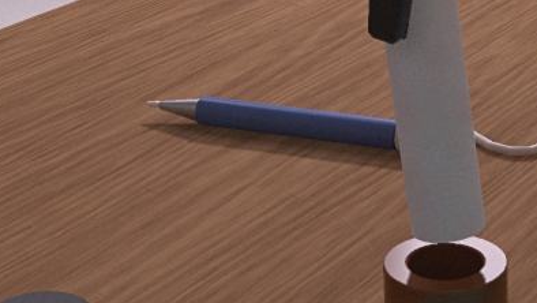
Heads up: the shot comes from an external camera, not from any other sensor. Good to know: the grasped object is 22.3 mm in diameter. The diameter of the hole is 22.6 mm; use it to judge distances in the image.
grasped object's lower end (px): (448, 227)
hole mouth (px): (445, 261)
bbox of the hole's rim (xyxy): [407, 244, 483, 279]
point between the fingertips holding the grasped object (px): (411, 22)
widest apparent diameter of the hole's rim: 75 px
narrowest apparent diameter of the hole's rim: 35 px
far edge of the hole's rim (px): (445, 243)
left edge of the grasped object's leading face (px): (411, 231)
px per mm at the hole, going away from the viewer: 1.6
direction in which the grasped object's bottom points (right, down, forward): [0.13, 0.95, 0.27]
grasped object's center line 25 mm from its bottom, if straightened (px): (447, 149)
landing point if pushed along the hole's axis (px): (448, 252)
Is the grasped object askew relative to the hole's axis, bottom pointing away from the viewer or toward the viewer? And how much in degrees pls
3° toward
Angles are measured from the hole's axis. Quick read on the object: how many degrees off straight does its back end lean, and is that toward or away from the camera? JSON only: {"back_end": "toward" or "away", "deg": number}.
{"back_end": "away", "deg": 3}
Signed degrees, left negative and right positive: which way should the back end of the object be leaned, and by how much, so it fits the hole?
+6°
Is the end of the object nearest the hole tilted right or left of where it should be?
right
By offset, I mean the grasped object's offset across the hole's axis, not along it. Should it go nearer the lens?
Yes
